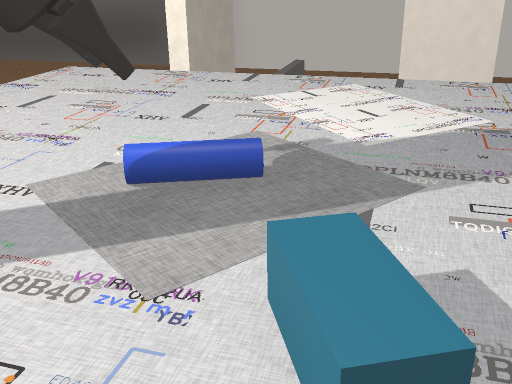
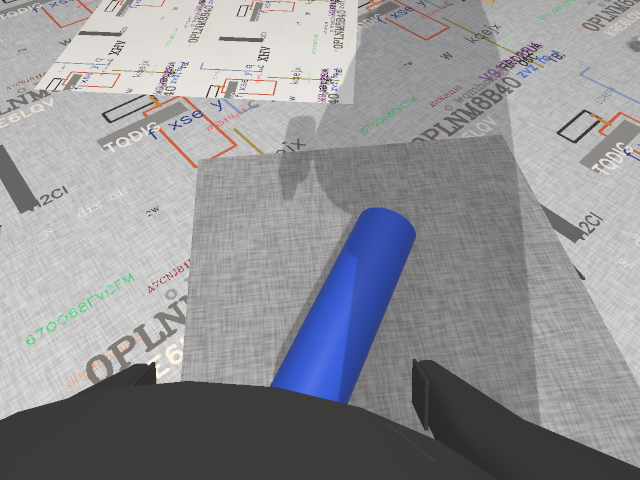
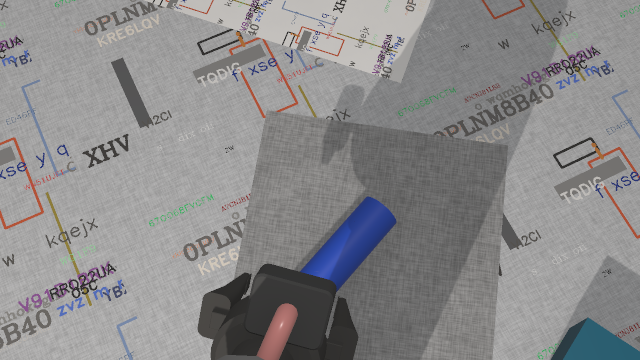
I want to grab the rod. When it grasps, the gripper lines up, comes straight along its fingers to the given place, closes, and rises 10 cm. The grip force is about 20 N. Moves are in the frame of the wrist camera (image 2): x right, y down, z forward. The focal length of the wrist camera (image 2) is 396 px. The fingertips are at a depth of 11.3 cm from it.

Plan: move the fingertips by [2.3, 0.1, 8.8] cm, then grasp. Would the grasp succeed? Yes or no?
No

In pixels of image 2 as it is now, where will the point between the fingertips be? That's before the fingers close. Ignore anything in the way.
[345, 322]
